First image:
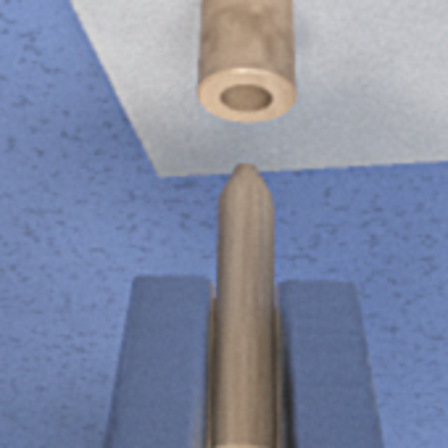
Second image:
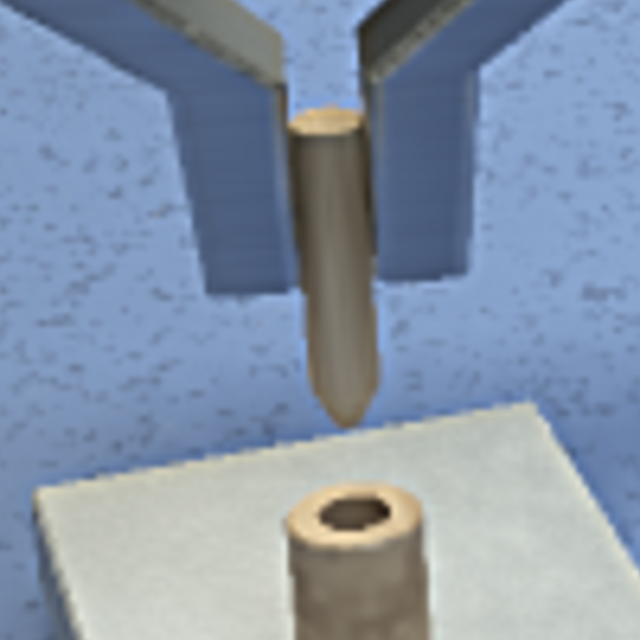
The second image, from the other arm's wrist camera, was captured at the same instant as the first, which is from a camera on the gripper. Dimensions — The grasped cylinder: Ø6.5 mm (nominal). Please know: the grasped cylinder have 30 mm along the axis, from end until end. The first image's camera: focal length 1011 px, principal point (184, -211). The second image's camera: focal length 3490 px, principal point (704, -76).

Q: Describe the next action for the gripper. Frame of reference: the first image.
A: It's lined up and straight, so push it straight in.
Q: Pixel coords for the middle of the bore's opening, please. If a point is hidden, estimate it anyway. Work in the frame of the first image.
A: (246, 98)
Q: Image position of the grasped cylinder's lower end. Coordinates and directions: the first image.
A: (245, 168)
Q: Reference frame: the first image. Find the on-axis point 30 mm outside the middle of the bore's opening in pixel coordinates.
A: (244, 353)
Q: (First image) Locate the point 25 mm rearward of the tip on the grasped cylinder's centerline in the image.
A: (244, 399)
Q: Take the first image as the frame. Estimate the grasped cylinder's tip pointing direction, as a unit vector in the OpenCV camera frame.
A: [0.05, -0.68, 0.73]
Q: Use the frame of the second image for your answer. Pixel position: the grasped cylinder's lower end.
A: (348, 421)
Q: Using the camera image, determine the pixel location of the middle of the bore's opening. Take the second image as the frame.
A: (354, 513)
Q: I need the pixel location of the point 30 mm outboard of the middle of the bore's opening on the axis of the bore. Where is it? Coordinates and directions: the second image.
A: (333, 215)
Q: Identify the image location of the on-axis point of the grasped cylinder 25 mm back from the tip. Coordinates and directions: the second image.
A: (330, 170)
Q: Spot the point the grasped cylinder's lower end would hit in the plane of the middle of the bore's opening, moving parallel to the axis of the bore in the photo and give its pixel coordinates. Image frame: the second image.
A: (354, 512)
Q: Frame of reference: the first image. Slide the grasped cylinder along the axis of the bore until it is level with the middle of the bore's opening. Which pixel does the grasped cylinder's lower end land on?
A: (246, 98)
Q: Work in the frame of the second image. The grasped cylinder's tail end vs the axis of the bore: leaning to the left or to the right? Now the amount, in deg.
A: 0°
